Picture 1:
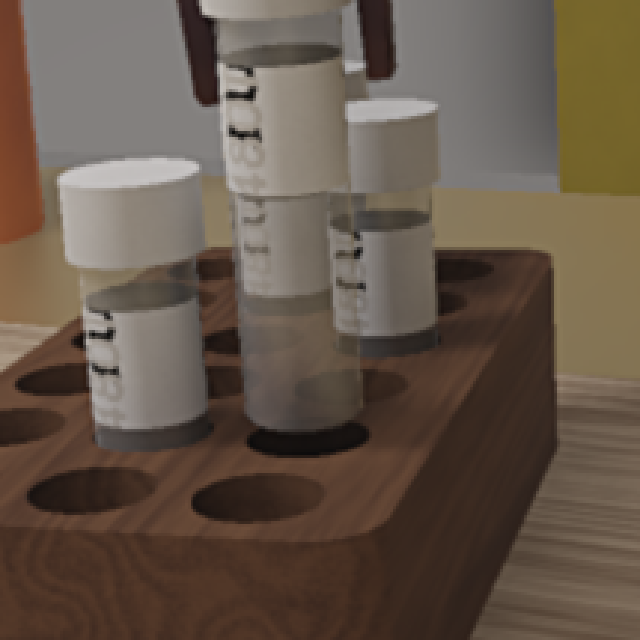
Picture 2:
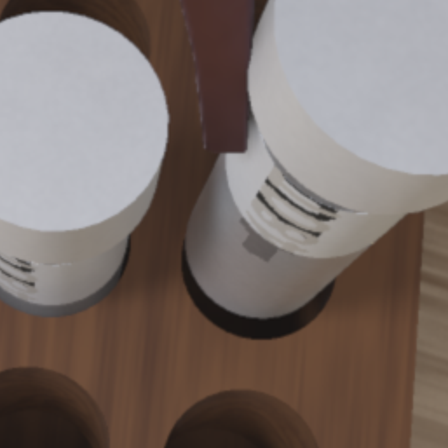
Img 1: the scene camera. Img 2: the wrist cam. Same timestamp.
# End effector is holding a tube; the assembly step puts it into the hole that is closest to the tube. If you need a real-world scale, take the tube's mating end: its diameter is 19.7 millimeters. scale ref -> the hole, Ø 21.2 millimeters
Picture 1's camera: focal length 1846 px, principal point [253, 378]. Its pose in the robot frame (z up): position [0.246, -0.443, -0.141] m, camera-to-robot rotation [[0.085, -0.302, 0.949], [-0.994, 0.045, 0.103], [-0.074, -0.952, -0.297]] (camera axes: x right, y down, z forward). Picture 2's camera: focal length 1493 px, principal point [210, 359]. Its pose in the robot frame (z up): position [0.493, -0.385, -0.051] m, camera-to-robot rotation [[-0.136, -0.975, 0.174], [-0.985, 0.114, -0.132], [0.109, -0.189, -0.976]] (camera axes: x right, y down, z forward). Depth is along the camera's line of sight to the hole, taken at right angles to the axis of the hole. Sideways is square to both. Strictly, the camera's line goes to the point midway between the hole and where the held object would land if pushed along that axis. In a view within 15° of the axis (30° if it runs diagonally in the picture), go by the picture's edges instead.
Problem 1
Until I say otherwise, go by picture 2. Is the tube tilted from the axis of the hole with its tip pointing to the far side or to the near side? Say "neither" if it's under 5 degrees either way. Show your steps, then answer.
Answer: If it were straight, the tube would be seen about 17° from end-on
It's seen about 15° from end-on
Its rear end leans 17 - 15 = 2° to the near side, so its tip points to the far side
Answer: neither

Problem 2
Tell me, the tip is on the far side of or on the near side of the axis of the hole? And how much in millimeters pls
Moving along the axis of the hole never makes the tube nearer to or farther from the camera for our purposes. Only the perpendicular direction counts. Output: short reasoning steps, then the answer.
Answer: Picture 2: tip at [259, 245], hole at [259, 263]
Picture 1: tip at [304, 413], hole at [308, 437]
Let g be the gap along the axis, d the offset away from picture 2's camera, and s the offset to the right in picture 2
s ≈ -1.2 mm
In picture 2 it looks 2.0 mm out along the axis: 0.29 g + 0.96 d + 0.01 s = 2.0
In picture 1 it looks 4.0 mm out along the axis: 0.94 g + 0.25 d - 0.21 s = 4.0
Solving: g = 3.7 mm, d = 1.0 mm
Answer: 1.0 mm to the far side

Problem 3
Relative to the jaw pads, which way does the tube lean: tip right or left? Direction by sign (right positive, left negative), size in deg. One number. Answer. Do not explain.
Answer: -7

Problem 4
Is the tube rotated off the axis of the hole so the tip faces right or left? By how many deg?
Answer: 2 degrees left

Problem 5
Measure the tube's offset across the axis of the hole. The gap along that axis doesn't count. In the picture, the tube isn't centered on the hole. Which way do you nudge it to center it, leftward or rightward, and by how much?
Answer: Rightward, 1.2 mm

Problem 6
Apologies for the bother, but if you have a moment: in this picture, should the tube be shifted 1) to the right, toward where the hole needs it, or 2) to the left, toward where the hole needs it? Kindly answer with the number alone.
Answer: 1
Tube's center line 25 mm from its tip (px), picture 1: [295, 272]
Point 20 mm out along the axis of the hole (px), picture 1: [300, 323]
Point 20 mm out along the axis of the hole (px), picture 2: [282, 221]
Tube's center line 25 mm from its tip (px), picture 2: [292, 200]
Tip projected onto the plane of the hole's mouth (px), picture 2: [255, 252]
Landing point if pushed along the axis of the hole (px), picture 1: [306, 434]
